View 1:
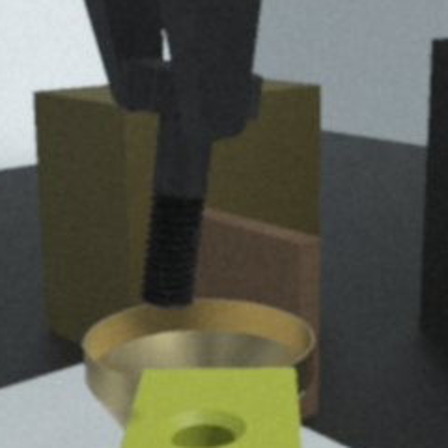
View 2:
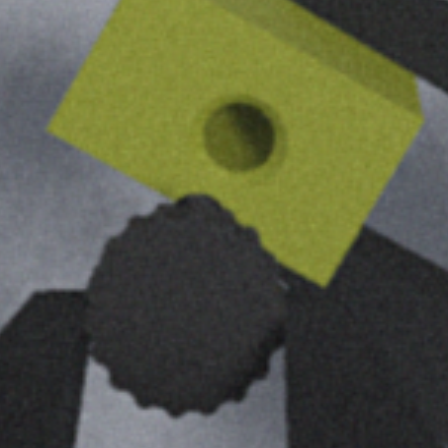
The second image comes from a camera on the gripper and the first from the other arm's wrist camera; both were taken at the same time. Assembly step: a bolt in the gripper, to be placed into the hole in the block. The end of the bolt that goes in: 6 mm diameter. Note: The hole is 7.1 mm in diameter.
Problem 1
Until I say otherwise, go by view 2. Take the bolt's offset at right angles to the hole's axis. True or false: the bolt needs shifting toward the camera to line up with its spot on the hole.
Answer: True
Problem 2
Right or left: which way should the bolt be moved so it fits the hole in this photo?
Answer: right
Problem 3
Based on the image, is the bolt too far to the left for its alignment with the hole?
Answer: Yes
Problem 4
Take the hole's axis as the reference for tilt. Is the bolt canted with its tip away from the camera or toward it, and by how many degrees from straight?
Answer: Tip away from the camera, 8°
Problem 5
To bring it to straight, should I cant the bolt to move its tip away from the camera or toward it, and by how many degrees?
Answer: Tip toward the camera, 8°
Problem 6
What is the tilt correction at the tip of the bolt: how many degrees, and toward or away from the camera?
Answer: 8° toward the camera
